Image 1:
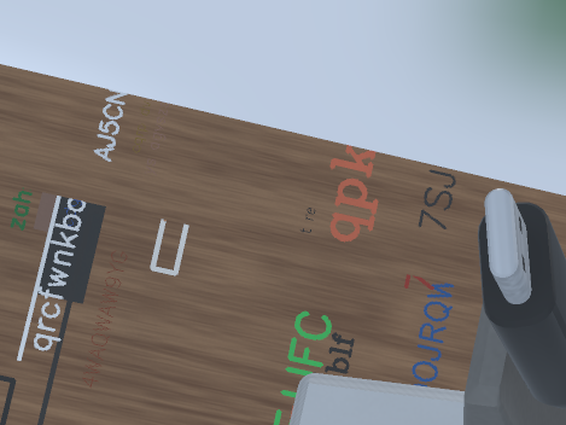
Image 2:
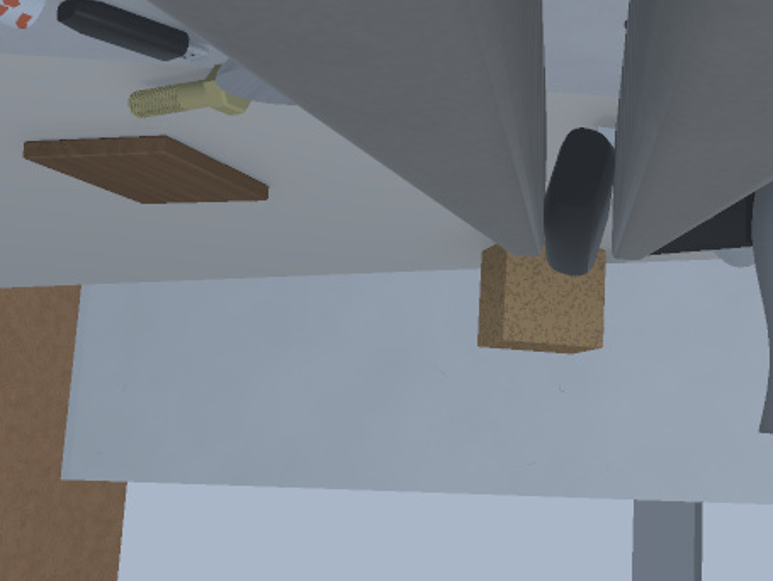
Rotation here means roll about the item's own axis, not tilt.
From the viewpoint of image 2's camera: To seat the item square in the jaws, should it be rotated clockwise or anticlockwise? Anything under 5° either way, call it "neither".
Anticlockwise
